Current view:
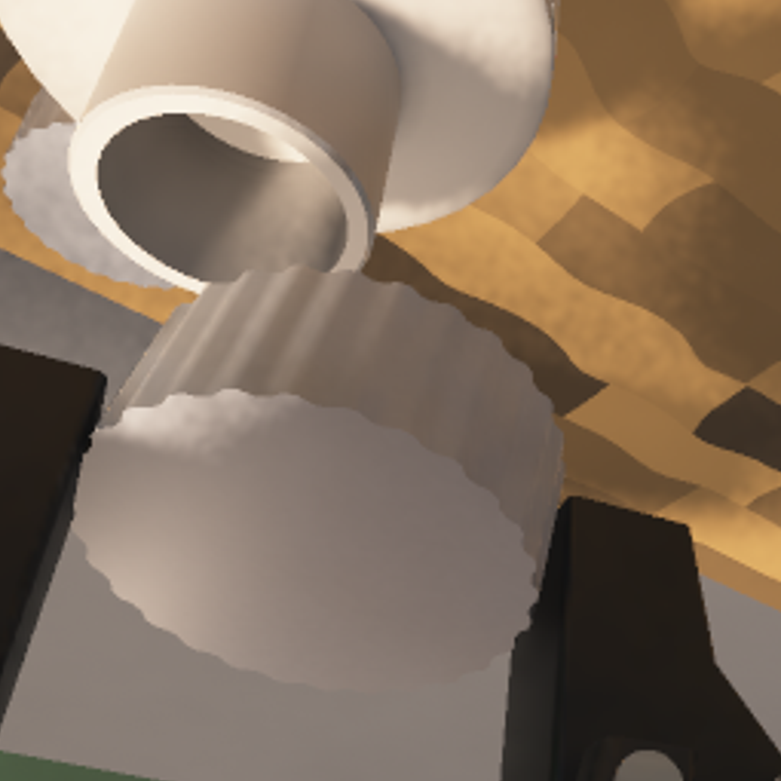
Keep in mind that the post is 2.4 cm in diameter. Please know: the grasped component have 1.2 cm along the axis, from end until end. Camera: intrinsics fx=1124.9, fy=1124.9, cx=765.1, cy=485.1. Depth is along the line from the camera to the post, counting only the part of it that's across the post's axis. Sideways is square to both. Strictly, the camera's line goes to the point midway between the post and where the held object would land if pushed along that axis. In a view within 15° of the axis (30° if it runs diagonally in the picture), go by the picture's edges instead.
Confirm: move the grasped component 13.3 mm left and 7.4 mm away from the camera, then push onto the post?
Not yet. Swing the grasped component's tail end 9° right and 7° away from the camera, pivoting on its leading end. Then make that move, and push it straight on.
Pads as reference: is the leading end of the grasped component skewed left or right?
Right
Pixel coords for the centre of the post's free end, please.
(226, 209)
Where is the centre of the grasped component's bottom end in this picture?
(362, 436)
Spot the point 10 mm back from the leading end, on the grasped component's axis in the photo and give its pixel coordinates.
(320, 539)
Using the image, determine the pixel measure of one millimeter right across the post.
13.3
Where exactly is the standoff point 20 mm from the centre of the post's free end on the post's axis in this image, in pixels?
(169, 391)
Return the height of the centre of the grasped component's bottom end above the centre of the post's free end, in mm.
25.5
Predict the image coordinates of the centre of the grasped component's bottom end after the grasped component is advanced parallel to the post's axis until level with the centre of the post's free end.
(406, 199)
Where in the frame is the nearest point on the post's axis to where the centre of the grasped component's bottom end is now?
(150, 449)
